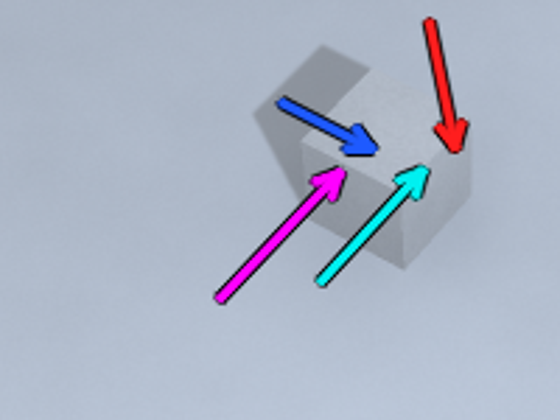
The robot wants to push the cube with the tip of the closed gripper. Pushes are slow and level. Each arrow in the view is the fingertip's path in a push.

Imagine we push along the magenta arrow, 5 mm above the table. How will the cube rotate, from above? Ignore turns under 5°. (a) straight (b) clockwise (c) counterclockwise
b
